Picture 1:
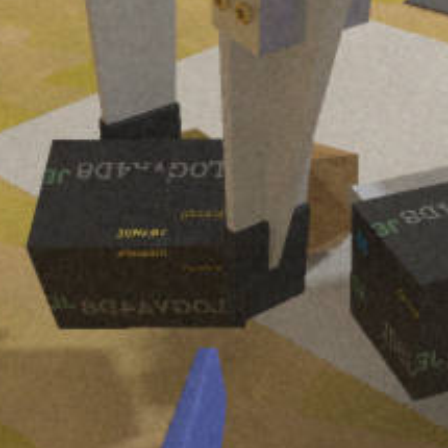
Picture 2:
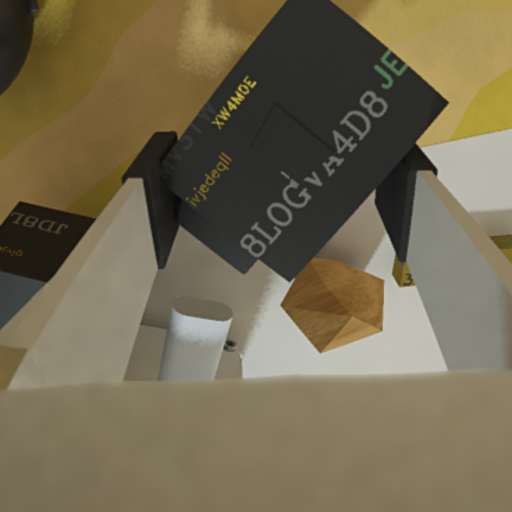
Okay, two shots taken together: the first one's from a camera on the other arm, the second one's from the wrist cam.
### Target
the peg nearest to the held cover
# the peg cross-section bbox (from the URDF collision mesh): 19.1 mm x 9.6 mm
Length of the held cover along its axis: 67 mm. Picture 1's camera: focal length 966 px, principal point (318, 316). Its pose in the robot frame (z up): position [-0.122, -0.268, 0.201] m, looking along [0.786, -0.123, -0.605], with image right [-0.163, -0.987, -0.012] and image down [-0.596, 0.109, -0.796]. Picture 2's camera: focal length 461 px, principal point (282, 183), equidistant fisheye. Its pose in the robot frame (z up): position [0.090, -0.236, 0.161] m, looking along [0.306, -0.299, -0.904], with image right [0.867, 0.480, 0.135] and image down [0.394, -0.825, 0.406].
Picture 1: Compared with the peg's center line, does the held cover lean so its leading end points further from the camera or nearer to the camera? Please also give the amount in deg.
nearer, 19 degrees

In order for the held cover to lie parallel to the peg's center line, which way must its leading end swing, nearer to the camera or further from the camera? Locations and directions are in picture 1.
further

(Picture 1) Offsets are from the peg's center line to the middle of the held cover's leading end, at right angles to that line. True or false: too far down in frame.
True

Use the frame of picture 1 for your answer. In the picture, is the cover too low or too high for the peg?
It's too low in the picture.

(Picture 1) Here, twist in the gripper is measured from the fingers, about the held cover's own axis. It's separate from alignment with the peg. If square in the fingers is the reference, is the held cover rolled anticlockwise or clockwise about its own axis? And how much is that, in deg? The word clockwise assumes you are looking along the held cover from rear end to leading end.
clockwise, 7 degrees

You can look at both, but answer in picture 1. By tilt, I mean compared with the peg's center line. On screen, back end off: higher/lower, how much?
Higher, 12°

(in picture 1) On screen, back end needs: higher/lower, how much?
Lower, 12°

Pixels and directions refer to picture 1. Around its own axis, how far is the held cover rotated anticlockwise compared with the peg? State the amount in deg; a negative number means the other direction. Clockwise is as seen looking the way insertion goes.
-16

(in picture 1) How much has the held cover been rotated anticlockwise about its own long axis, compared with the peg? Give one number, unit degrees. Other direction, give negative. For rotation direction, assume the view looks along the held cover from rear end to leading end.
-16

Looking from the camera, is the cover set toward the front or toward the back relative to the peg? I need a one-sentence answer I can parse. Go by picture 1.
It is set toward the front.
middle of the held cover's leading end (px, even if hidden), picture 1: (281, 233)
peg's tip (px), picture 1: (359, 209)
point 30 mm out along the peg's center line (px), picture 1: (265, 230)
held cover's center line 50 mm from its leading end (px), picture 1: (111, 234)
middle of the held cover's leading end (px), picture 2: (212, 235)
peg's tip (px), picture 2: (202, 308)
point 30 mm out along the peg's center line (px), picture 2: (224, 226)
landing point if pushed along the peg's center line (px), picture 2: (195, 305)
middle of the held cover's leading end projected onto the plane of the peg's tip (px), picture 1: (362, 215)

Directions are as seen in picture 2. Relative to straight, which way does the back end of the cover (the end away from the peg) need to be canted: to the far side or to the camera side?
Camera side

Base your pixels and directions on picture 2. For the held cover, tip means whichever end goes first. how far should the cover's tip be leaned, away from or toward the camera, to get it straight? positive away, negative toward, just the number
+4°
